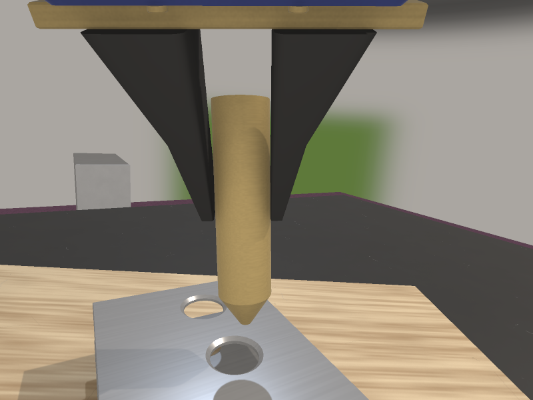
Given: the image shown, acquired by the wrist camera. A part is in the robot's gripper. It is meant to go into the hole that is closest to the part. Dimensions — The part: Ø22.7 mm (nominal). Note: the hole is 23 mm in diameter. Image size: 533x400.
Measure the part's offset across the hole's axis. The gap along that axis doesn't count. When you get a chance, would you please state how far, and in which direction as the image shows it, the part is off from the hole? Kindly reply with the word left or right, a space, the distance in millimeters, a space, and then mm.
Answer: right 4.0 mm

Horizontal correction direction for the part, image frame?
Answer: left

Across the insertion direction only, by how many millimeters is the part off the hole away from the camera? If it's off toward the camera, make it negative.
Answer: -6.1 mm

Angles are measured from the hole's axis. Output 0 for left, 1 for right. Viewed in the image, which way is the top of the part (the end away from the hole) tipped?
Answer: 0

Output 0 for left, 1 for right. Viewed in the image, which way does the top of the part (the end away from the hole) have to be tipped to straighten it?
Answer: 1

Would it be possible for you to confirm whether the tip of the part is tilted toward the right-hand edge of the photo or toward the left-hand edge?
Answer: It is tilted toward the right-hand edge.

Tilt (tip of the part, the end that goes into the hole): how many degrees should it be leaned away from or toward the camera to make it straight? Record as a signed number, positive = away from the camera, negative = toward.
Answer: 3°

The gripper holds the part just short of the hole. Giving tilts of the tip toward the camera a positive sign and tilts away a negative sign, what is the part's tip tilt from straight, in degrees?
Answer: +3°
